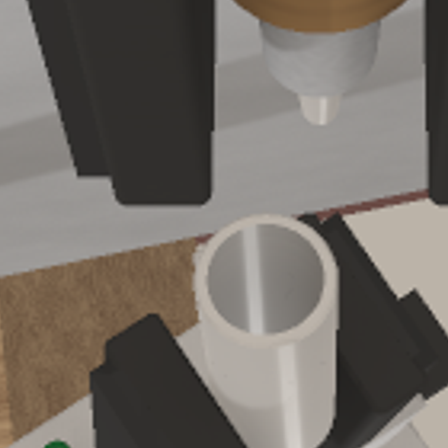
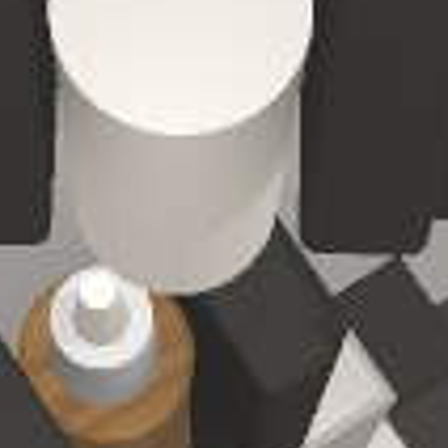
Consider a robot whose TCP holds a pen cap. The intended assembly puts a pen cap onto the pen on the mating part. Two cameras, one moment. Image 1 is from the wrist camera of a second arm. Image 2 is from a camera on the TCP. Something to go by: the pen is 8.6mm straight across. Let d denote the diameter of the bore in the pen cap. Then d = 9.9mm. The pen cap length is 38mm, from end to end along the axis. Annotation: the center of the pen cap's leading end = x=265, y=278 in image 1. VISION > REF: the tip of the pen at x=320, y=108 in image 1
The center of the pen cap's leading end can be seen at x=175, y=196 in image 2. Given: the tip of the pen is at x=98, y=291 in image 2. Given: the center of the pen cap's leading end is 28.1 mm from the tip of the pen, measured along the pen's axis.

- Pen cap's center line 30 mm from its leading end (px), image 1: x=273, y=384
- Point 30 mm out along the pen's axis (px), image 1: x=320, y=257
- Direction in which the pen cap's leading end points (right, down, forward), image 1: [0.00, -0.40, -0.92]
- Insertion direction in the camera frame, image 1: [0.00, -0.40, -0.92]
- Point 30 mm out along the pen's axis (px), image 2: x=86, y=192
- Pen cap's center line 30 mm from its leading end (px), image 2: x=179, y=53
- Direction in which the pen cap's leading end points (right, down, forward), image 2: [0.01, 0.24, 0.97]
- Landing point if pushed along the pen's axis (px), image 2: x=173, y=288
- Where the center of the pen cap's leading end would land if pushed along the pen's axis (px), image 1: x=255, y=142
